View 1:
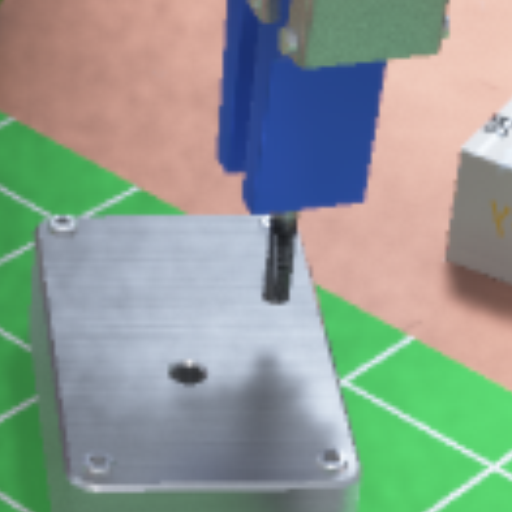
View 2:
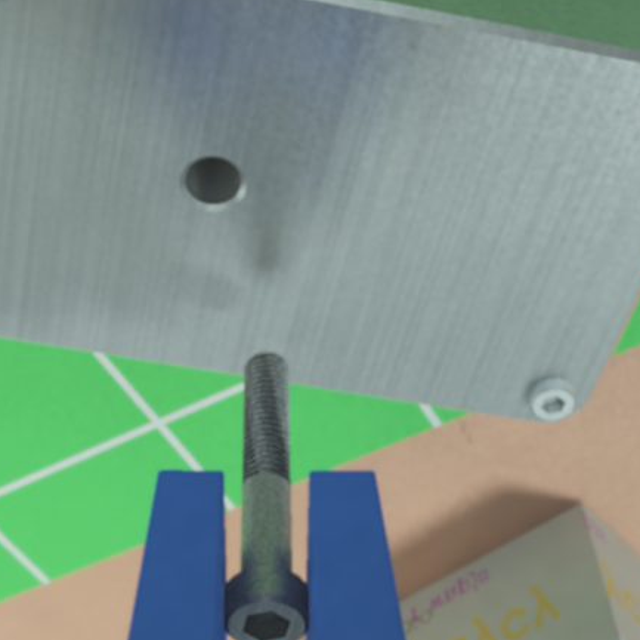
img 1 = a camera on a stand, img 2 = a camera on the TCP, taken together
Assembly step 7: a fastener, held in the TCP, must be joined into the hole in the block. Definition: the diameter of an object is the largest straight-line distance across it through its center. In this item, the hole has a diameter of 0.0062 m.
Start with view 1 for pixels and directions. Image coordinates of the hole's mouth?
(187, 372)
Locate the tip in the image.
(275, 298)
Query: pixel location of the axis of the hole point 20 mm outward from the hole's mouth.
(196, 280)
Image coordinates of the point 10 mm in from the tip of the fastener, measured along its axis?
(280, 251)
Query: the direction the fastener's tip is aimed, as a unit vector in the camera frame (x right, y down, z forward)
[-0.08, 0.80, 0.60]
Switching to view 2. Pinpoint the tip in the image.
(266, 367)
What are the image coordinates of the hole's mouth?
(213, 183)
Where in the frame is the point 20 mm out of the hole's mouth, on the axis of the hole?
(205, 298)
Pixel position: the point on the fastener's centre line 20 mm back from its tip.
(266, 504)
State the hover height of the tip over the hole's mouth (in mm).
9.6
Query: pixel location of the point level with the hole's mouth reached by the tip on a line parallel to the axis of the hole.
(266, 312)
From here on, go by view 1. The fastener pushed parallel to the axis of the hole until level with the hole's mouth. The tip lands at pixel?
(270, 341)
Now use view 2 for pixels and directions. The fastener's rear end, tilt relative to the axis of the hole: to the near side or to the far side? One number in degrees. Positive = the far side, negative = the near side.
0
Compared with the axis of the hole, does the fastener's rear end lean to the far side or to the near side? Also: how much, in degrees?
0°
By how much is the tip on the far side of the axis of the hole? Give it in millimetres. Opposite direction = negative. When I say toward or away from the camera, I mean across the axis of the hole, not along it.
17.7
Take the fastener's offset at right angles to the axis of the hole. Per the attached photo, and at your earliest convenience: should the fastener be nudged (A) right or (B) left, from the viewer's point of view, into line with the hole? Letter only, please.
B
